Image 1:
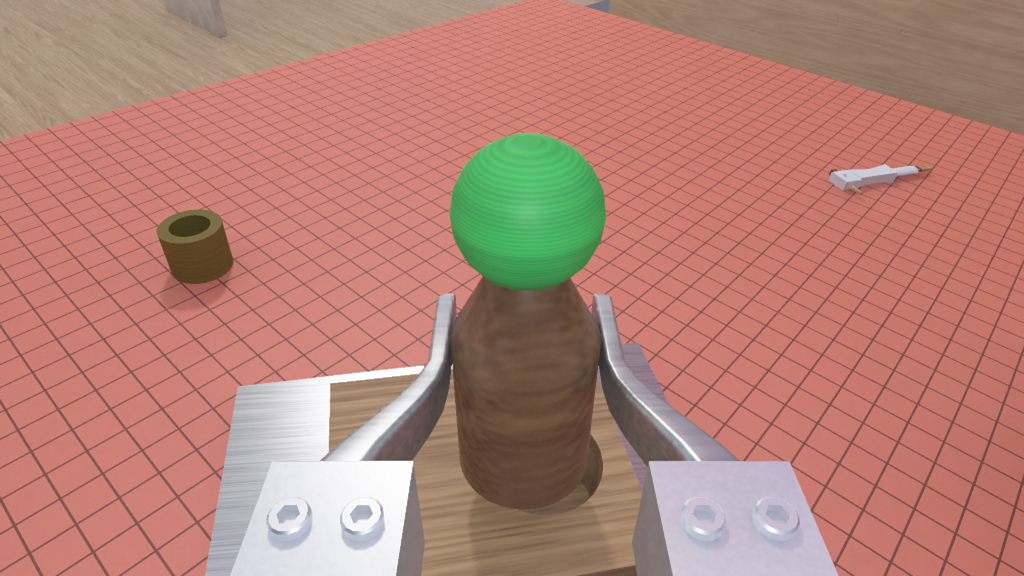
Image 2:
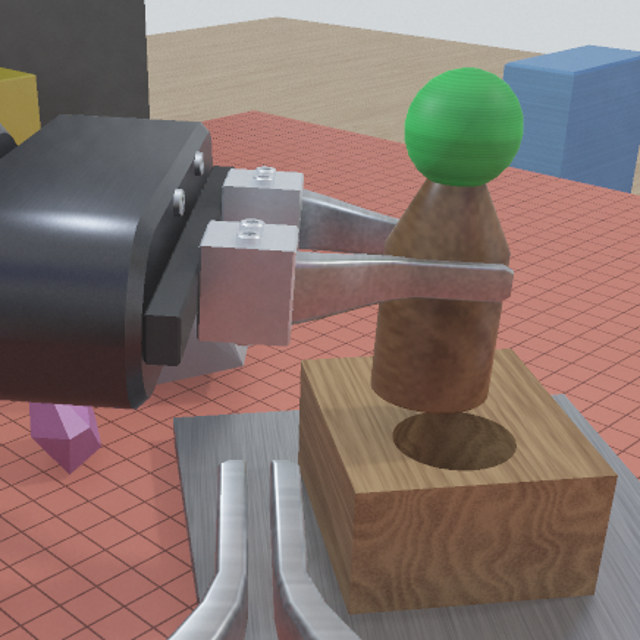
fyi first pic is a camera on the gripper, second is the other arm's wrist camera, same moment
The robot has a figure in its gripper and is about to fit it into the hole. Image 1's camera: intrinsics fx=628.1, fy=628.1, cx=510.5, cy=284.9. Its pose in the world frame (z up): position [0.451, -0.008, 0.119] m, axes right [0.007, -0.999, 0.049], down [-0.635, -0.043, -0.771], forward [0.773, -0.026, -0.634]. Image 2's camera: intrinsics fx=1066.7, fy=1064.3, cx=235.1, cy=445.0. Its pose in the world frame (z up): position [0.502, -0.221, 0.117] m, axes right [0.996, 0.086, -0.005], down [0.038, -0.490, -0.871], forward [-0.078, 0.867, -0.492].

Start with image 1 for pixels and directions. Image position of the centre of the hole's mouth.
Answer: (541, 458)

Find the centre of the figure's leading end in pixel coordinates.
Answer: (523, 454)

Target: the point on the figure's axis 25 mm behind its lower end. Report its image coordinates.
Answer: (524, 361)

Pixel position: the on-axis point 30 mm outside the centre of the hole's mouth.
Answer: (554, 360)

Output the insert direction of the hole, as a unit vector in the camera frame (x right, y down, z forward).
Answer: [-0.05, 0.77, 0.63]

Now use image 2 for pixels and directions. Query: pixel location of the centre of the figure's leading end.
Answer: (428, 390)

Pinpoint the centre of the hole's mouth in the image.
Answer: (453, 439)

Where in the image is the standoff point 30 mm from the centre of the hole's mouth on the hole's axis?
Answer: (468, 308)

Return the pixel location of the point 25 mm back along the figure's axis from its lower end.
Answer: (443, 277)

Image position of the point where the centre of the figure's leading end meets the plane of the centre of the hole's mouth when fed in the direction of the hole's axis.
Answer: (424, 428)

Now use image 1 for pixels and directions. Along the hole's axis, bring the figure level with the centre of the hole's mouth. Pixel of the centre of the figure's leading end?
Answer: (520, 482)

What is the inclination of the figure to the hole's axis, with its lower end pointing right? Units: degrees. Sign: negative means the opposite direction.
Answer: 3

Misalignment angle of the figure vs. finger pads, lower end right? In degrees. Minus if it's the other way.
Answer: 0

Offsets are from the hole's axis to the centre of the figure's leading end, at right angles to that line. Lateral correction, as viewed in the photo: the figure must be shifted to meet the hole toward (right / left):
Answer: Right

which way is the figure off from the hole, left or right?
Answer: left

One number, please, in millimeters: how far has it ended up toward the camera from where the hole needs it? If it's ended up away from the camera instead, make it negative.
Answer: +6 mm

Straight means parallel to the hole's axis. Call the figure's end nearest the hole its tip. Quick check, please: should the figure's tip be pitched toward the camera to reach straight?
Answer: No

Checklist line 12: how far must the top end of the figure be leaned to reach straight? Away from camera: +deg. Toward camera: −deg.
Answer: -2°

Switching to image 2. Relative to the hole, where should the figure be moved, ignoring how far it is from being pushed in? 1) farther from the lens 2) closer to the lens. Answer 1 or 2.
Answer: 2
